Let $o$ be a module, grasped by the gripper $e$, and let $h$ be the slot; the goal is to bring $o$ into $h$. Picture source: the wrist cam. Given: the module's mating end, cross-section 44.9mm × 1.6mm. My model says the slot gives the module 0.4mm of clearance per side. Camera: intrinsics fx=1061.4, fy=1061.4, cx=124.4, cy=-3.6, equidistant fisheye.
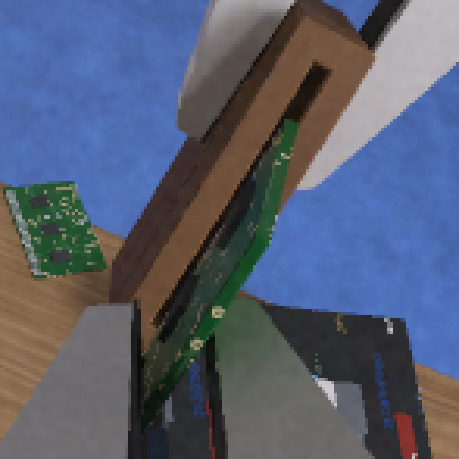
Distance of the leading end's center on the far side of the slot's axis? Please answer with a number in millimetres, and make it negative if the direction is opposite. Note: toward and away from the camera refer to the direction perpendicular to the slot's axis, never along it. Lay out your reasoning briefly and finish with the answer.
Leading end at (206, 262), slot at (236, 205)
Gap along the axis ≈ 13.5 mm
Pushed straight in, it lands at (201, 218)
Its miss has a component of 8.0 px farther from the camera
Scale that way ≈ 6.45 px/mm
Offset = 8.0 / 6.45 = 1.2 mm
=> 1.2

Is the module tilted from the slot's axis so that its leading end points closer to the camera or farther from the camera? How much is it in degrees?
farther, 3°

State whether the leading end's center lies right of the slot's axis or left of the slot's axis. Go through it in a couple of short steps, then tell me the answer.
Leading end at (206, 262), slot at (236, 205)
Gap along the axis ≈ 13.5 mm
Pushed straight in, it lands at (201, 218)
Its miss has a component of 37.2 px left
Scale that way ≈ 7.16 px/mm
Offset = 37.2 / 7.16 = 5.2 mm
=> left

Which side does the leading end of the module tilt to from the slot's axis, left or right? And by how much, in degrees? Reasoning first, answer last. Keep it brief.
Leading end at (206, 262)
30 mm back along its center line: (160, 386)
If it were straight, that would be at (219, 394)
The difference has a component of 57.9 px left
At about 9.72 px/mm, that's 57.9 / 9.72 = 6.0 mm
Its back end leans asin(6.0 / 30) = 12° that way, so its leading end points right
=> right, 12°

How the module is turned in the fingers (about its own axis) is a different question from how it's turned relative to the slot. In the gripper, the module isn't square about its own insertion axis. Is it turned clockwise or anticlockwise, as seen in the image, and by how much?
clockwise, 30°

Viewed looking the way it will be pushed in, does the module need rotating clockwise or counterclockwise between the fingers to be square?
counterclockwise
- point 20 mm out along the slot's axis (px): (249, 271)
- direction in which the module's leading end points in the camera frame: [0.23, -0.20, 0.95]
